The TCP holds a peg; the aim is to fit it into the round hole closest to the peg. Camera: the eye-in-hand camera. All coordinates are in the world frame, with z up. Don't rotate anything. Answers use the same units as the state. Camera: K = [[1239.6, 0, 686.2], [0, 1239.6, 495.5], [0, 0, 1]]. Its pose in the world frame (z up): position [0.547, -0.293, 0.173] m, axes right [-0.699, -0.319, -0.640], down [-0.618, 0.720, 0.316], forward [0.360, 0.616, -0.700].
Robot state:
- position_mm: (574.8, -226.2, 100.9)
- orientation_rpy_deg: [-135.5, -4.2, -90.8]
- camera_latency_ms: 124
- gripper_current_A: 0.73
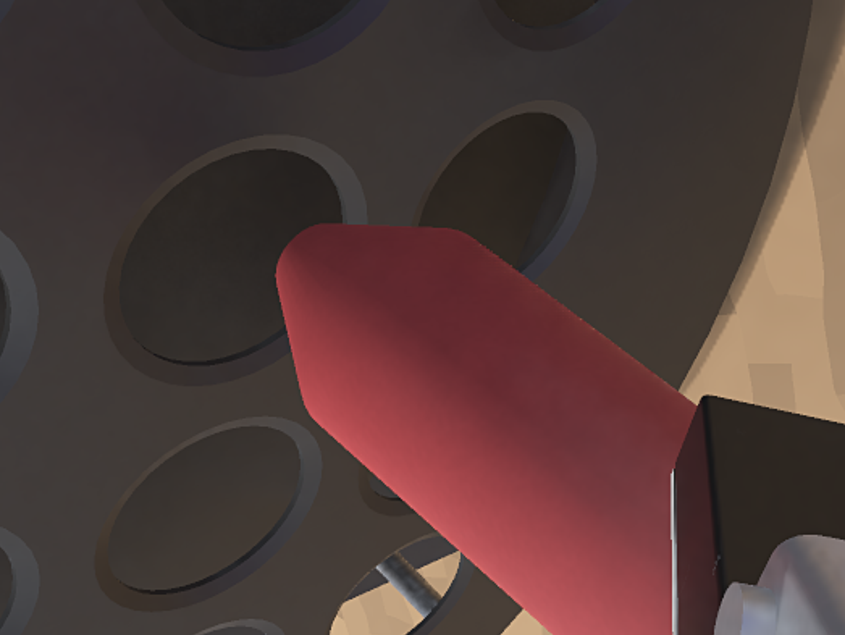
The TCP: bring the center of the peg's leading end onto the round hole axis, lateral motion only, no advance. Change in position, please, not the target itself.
(0.0, 5.1, 2.1)
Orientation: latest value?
[-135.5, -4.2, -90.8]
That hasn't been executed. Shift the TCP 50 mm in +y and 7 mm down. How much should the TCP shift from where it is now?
(0.0, 50.0, -7.0)
